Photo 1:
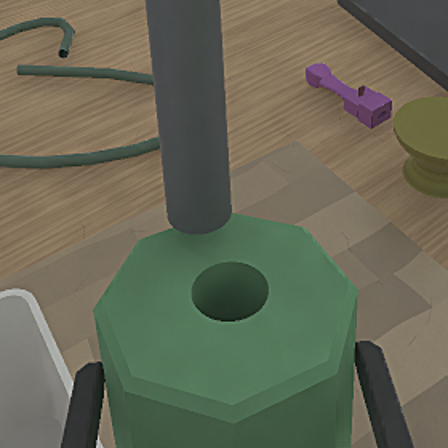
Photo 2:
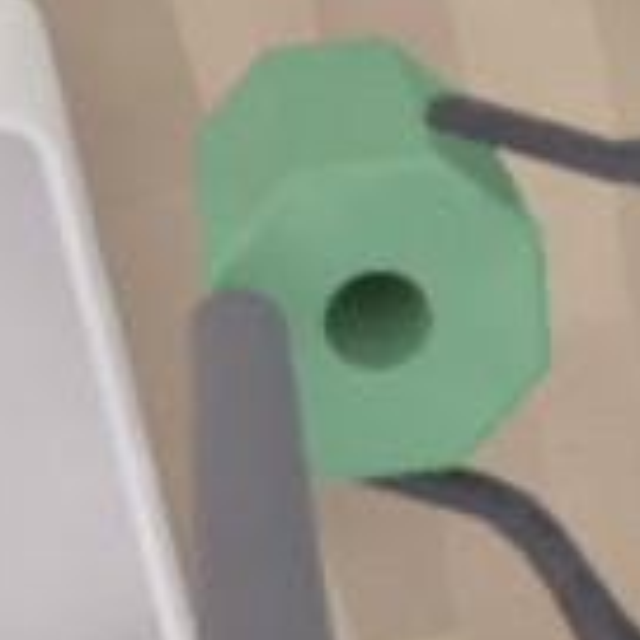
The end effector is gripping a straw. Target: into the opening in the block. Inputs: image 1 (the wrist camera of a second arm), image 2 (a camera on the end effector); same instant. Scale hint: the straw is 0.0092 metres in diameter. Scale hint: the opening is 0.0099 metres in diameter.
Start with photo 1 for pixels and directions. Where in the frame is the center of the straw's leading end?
(199, 212)
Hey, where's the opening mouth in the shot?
(230, 290)
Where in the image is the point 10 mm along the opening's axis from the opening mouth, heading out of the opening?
(226, 229)
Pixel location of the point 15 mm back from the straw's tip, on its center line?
(192, 122)
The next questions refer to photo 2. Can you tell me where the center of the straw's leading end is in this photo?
(236, 333)
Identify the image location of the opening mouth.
(377, 321)
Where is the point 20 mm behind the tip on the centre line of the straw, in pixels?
(245, 432)
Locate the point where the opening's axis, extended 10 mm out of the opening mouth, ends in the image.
(390, 365)
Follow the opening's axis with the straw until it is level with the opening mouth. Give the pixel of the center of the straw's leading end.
(235, 323)
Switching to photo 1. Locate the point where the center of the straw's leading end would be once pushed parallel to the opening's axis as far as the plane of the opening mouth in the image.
(200, 225)
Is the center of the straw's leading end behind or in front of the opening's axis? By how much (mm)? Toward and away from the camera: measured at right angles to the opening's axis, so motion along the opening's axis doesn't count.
behind, 12.5 mm
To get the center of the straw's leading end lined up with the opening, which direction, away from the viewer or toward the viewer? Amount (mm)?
toward, 12.5 mm
